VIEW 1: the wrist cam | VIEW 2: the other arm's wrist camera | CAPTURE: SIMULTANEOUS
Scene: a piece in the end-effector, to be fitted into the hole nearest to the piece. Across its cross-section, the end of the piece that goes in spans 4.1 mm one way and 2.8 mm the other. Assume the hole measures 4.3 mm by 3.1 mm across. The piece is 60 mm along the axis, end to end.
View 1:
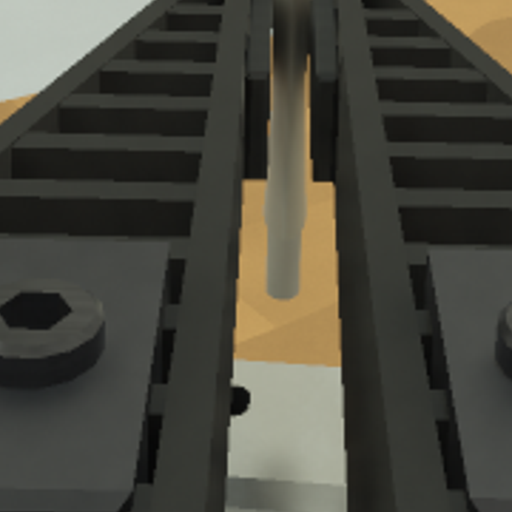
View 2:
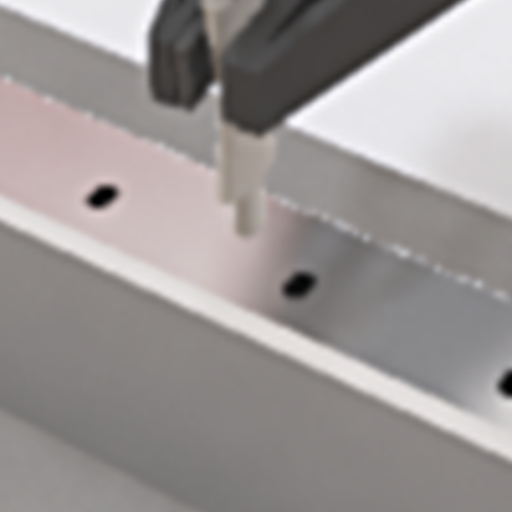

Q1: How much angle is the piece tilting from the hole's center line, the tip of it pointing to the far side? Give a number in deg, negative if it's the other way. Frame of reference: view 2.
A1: 0
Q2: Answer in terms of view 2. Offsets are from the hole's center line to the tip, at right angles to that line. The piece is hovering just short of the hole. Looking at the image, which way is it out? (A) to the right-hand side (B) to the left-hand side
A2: B
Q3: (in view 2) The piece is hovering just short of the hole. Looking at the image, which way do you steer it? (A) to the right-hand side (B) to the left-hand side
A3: A
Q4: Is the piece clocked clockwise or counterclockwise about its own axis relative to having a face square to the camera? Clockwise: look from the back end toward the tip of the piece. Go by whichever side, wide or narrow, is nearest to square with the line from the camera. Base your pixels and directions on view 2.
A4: Clockwise
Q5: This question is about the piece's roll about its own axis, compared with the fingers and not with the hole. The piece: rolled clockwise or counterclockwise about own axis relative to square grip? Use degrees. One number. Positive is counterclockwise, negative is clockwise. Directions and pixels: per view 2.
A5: 0
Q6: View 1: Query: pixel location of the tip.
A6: (282, 287)
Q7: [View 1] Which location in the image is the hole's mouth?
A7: (231, 400)
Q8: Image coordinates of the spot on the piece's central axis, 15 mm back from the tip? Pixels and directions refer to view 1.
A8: (287, 122)
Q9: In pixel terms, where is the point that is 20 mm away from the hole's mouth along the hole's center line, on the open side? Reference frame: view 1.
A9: (236, 182)
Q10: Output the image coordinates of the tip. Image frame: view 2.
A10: (249, 224)
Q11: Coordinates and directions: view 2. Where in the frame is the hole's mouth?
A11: (298, 285)
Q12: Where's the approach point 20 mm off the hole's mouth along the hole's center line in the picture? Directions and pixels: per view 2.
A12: (292, 142)
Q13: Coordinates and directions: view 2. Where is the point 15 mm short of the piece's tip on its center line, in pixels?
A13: (242, 113)
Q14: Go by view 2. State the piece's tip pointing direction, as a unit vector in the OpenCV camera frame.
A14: [0.04, 0.77, 0.63]
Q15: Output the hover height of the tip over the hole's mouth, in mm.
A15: 9
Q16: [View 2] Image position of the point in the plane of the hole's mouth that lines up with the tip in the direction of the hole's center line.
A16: (253, 288)
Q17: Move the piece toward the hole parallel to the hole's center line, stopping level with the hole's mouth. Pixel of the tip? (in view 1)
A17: (279, 383)
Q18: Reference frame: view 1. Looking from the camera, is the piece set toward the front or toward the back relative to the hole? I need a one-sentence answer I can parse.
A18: It is set toward the back.
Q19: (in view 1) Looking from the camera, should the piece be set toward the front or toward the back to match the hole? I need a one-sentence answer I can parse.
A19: It should be set toward the front.
